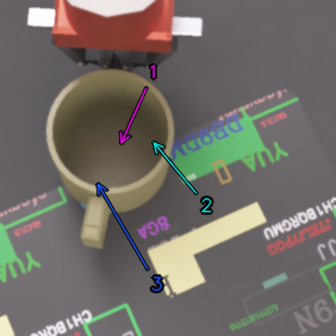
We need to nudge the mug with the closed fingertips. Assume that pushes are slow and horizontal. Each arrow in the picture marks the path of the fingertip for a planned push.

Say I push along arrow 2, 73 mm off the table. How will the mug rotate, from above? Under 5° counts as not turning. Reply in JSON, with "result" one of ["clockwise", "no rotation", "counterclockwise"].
{"result": "counterclockwise"}
